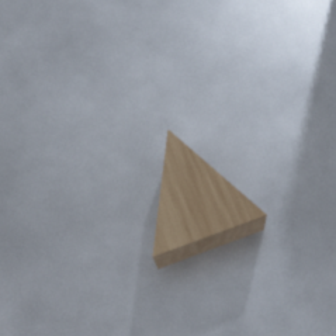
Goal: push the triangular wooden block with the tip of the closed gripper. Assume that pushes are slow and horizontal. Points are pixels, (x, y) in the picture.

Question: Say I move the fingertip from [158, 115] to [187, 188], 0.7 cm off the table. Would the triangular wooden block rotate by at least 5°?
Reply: No.
